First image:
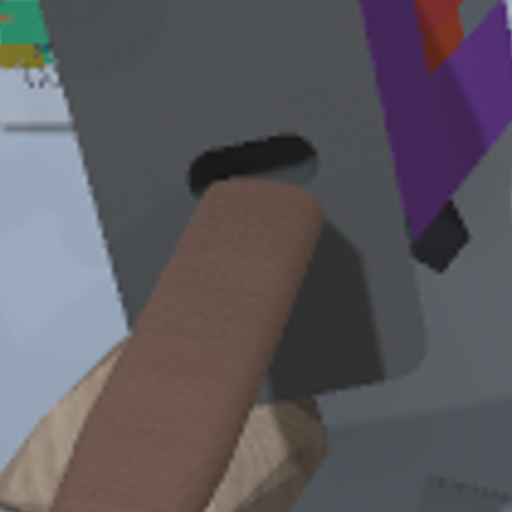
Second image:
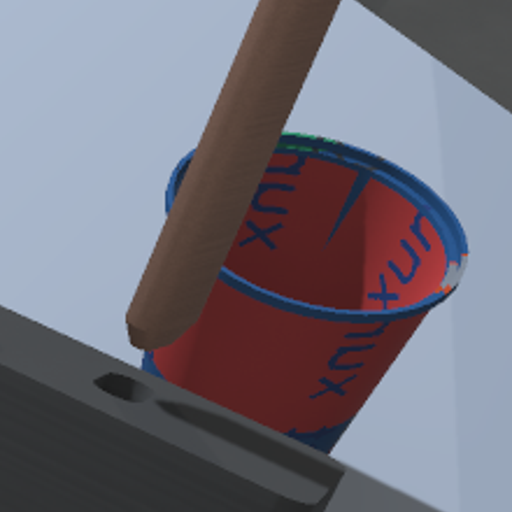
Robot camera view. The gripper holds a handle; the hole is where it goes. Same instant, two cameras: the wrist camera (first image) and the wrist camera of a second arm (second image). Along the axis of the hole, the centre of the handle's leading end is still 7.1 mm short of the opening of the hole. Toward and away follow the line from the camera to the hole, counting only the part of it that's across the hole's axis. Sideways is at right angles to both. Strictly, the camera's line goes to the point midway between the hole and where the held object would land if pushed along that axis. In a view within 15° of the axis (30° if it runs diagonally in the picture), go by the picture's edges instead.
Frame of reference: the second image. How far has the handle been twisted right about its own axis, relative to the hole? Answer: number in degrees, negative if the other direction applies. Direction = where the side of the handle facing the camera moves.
-17
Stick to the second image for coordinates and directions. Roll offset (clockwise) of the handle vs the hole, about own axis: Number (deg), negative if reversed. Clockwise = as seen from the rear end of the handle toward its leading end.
17
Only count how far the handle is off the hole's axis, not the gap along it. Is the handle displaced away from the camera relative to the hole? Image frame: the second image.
Yes
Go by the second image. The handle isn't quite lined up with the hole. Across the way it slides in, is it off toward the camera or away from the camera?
away
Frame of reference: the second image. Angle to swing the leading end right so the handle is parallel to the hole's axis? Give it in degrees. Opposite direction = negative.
-2
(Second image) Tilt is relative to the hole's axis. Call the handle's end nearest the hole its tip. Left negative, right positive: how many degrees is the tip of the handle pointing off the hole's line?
2°
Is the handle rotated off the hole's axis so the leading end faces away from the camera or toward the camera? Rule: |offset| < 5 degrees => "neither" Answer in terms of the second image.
Away
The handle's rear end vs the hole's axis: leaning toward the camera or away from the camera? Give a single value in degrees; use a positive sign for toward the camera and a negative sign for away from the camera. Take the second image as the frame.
13
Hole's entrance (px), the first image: (253,170)
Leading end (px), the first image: (270,193)
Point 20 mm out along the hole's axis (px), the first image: (257,240)
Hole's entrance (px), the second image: (124,387)
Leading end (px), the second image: (151,341)
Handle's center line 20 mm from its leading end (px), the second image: (206,215)
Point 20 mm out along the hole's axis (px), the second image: (186,257)
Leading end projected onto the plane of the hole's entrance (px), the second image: (129,387)
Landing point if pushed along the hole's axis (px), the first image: (268,170)
